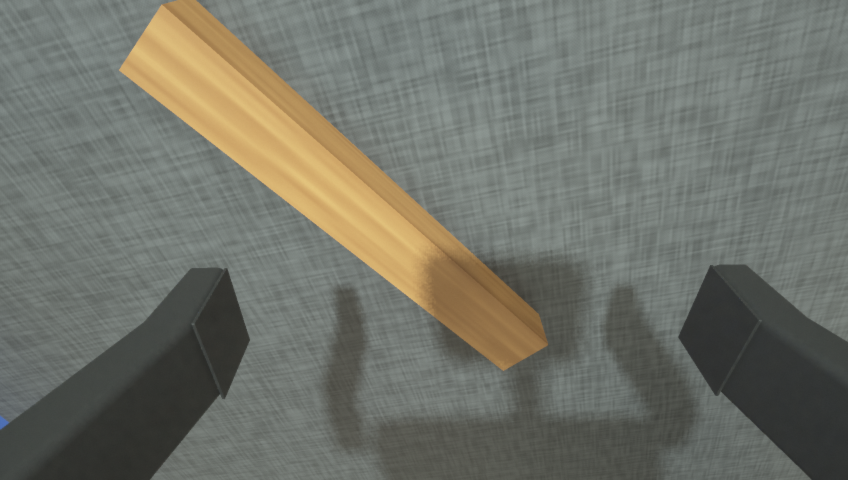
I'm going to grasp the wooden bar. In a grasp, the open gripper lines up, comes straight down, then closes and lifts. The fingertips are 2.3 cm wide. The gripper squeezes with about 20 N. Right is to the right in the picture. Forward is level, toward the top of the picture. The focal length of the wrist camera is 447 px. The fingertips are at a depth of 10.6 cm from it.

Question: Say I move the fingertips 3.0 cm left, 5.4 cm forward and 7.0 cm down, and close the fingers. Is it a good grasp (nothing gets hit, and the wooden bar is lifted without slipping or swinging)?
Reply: No

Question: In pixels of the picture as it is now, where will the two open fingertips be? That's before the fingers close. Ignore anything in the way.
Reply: (175, 10) and (535, 8)

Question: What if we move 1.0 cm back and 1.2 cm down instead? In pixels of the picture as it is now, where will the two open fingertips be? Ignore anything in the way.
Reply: (262, 304) and (658, 301)

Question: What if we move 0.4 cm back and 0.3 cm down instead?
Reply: (247, 309) and (681, 307)

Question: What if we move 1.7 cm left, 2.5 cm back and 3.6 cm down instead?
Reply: (242, 287) and (562, 285)

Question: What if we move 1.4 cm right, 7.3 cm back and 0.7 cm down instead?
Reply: (336, 452) and (650, 450)

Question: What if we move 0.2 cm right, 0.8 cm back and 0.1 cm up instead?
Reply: (254, 332) and (693, 329)

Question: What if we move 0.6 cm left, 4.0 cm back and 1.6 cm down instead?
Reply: (268, 365) and (607, 363)
